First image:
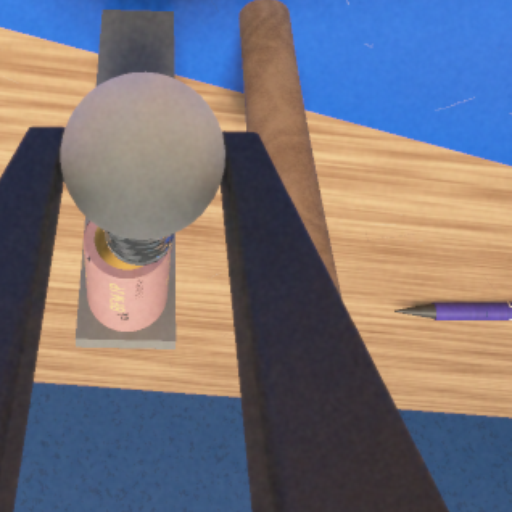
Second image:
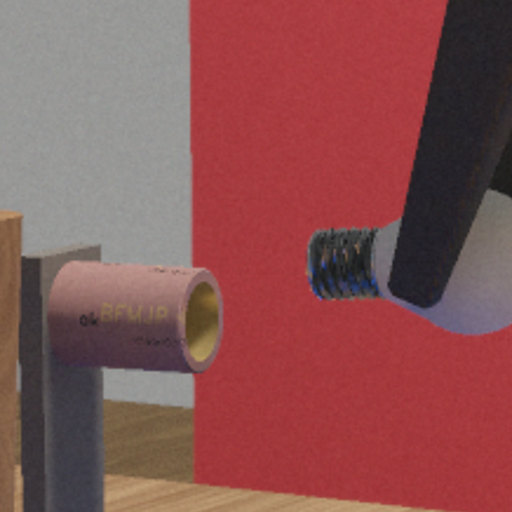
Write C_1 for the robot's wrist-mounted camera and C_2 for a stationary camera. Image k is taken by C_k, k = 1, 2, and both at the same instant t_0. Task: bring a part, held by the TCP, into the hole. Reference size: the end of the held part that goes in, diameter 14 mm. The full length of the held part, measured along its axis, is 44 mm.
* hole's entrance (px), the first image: (127, 238)
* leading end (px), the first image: (139, 233)
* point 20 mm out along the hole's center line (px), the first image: (127, 191)
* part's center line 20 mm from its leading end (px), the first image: (141, 184)
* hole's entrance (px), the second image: (202, 321)
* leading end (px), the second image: (319, 264)
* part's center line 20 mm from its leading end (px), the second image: (418, 262)
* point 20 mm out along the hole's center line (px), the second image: (299, 327)
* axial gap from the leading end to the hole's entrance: 25.4 mm
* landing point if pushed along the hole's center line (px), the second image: (195, 257)
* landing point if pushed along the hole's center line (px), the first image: (137, 291)

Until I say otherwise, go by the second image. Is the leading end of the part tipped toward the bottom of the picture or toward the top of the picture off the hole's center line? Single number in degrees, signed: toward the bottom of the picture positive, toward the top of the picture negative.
+4

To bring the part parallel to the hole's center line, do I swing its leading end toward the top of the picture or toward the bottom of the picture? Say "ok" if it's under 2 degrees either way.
up

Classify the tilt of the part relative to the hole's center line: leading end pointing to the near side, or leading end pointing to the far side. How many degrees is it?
far side, 1 degree

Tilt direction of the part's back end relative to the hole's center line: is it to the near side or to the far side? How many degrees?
near side, 1 degree

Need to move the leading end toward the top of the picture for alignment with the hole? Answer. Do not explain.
no

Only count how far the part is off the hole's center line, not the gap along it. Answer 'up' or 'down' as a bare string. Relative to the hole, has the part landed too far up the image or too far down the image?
up

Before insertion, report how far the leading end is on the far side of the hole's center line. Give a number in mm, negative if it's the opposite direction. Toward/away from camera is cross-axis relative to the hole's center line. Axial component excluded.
-4.4

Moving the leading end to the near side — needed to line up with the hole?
no

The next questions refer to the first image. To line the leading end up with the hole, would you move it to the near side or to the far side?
far side
